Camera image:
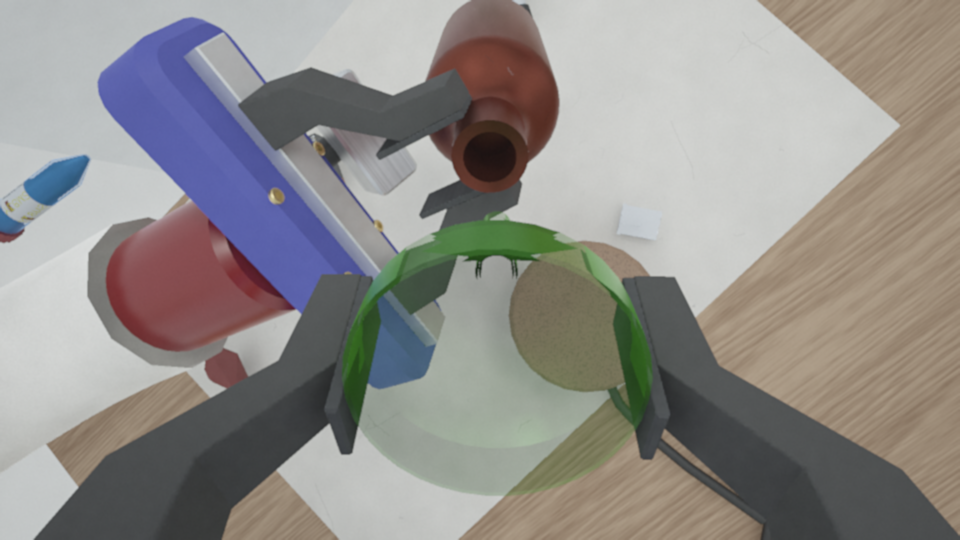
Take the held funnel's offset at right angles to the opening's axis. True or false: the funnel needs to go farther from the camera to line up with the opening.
False
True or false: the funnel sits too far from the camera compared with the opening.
True
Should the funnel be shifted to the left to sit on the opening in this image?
Yes
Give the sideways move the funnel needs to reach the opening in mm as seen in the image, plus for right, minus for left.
-2 mm
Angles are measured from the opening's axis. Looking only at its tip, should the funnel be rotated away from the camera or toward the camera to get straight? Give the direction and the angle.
Toward the camera, 7°
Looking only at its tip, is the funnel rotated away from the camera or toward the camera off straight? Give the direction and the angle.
Away from the camera, 7°
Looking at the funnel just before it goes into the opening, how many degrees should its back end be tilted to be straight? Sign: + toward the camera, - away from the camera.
-7°
